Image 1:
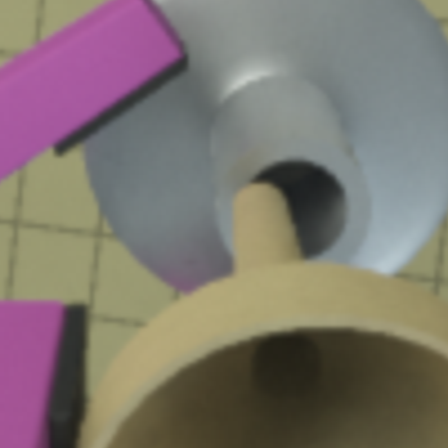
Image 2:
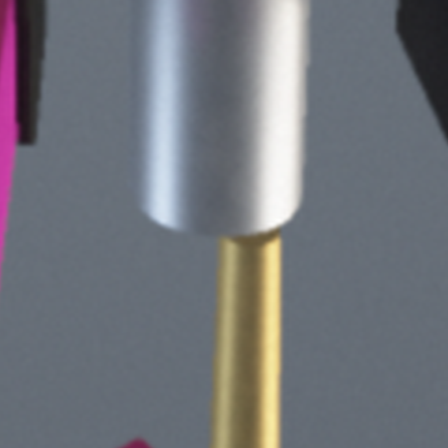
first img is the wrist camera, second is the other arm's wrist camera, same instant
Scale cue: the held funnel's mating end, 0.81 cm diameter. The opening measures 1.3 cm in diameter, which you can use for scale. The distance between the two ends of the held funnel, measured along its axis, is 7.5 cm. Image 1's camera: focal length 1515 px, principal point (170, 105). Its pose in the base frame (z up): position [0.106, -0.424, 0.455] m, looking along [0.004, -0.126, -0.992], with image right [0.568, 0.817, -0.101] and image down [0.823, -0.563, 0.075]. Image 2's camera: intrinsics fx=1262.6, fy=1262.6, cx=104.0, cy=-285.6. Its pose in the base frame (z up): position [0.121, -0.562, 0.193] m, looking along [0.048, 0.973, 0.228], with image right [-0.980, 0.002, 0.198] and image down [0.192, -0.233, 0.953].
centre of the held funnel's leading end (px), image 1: (259, 209)
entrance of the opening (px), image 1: (294, 210)
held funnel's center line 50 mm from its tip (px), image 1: (291, 393)
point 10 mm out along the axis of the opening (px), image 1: (301, 238)
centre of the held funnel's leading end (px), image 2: (249, 227)
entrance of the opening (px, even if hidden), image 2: (215, 183)
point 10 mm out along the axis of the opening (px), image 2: (213, 265)
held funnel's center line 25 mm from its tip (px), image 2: (244, 429)
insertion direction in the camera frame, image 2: [0.00, -0.98, -0.21]
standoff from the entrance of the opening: 3 mm
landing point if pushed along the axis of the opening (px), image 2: (250, 199)
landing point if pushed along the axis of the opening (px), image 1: (257, 201)
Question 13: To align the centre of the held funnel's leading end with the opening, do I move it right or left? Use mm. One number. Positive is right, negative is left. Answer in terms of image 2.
-4
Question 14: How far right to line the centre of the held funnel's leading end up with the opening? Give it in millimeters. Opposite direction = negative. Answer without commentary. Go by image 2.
-4
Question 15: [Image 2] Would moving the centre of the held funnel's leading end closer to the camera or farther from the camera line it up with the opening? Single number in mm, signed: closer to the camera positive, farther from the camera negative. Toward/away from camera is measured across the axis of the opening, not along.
-2
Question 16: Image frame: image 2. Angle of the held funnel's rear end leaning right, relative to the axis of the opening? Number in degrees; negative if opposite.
0
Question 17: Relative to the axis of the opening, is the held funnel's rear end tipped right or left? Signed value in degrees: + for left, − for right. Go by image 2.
0
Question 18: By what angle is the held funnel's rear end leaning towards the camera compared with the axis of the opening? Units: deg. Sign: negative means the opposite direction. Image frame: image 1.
0
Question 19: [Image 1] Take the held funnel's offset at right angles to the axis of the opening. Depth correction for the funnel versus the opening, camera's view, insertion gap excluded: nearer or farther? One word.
farther
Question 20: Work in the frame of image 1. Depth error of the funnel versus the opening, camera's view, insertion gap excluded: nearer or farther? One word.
nearer
